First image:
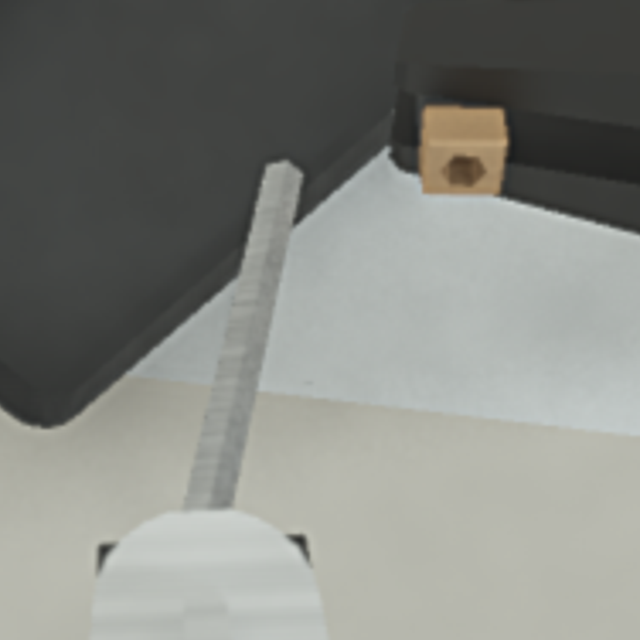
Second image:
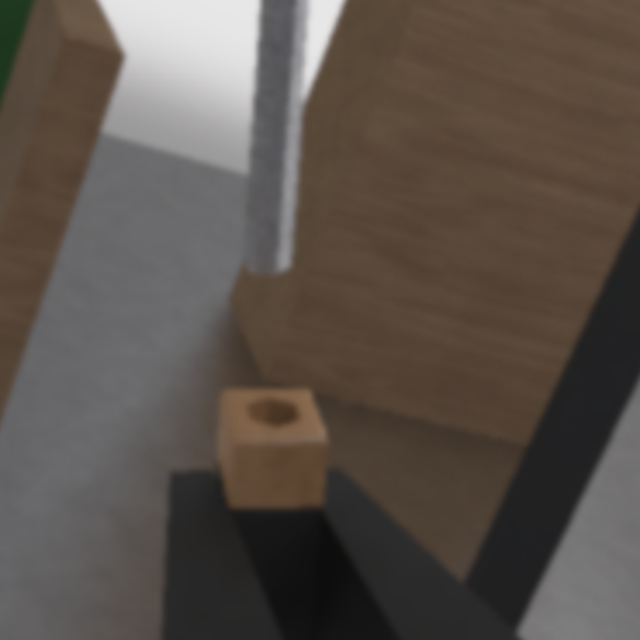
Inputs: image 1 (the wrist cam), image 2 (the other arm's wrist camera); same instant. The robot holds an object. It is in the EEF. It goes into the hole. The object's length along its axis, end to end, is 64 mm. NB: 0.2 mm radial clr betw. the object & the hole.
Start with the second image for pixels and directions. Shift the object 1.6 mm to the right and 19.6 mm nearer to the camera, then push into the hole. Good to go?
No. Tilt the object's tail end 6 degrees nearer to the camera, pivoting on its leading end. Twist it 18 degrees clockwise, as seen from its tail end. Then make that move, and push it straight in.
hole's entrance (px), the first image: (463, 171)
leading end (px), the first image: (283, 175)
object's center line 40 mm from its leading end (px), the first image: (219, 455)
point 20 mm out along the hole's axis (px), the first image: (475, 297)
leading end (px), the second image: (266, 267)
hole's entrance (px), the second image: (273, 412)
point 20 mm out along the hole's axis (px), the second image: (290, 187)
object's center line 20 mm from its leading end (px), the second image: (280, 59)
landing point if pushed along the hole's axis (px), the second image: (263, 308)
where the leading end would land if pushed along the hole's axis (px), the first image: (284, 151)

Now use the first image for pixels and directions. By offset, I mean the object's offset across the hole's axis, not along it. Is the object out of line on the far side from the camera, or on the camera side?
On the camera side, 3.4 mm.

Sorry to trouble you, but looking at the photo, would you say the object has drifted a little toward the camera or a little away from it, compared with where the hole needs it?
toward
